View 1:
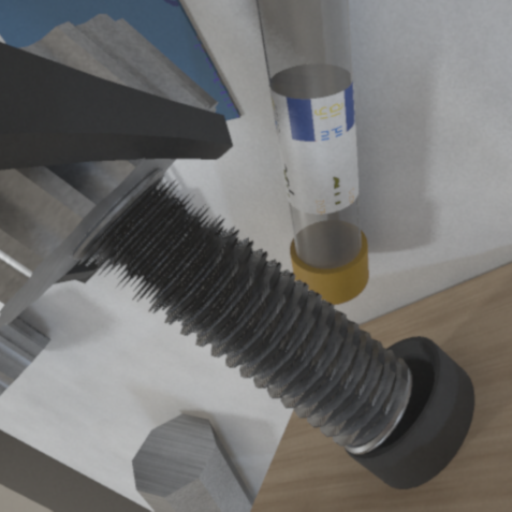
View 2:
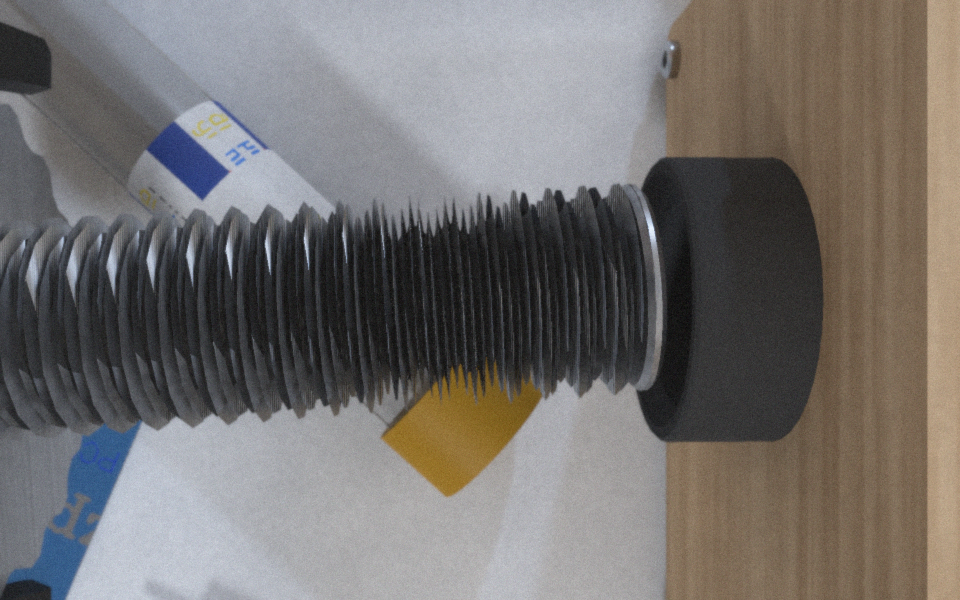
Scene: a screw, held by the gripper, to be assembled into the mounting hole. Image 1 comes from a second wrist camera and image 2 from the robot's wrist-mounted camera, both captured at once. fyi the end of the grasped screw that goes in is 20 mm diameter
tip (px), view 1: (378, 406)
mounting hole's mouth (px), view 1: (388, 392)
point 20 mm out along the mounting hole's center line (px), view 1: (321, 335)
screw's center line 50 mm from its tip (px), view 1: (168, 248)
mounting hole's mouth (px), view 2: (656, 299)
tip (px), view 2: (641, 286)
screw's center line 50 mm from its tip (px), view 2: (97, 324)
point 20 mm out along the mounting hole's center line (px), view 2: (454, 299)
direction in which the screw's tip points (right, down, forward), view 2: [1.00, -0.07, 0.05]
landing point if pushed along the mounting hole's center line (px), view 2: (669, 286)
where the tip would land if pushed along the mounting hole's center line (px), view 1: (387, 413)

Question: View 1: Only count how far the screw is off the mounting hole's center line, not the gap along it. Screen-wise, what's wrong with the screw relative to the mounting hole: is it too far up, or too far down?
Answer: It's too far down on the screen.

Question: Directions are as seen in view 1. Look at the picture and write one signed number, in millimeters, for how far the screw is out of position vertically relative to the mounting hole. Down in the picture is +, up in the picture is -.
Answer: +3.3 mm

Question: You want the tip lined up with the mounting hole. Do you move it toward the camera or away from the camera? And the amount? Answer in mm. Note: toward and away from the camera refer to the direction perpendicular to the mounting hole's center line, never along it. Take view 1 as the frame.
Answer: away, 3.8 mm

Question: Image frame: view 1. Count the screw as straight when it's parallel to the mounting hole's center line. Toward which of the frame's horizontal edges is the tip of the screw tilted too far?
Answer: Toward the top edge

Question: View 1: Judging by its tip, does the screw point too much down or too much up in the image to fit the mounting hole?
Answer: up

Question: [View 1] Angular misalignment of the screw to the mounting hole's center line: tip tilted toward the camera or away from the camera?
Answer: toward

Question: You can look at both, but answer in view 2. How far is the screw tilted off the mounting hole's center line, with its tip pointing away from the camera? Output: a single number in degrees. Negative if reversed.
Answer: 0
